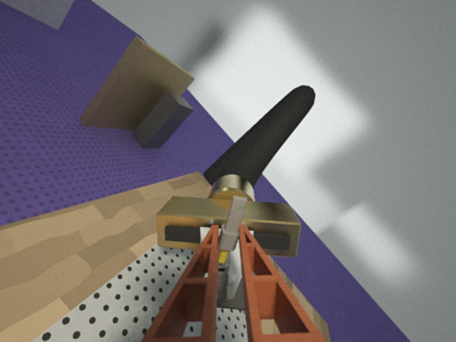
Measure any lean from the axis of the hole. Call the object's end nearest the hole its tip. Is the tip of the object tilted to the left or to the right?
The tip is tilted to the left.

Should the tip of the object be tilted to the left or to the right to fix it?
The tip should be tilted to the right.

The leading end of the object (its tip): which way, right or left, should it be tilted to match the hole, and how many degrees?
Right, 11°

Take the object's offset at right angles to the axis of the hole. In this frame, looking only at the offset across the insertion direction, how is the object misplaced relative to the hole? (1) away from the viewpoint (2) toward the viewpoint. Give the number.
2

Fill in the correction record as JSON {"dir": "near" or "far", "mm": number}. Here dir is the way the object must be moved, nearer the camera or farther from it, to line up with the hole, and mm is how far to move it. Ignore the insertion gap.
{"dir": "far", "mm": 4.2}

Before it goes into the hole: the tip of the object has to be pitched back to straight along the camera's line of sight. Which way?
Toward the lens
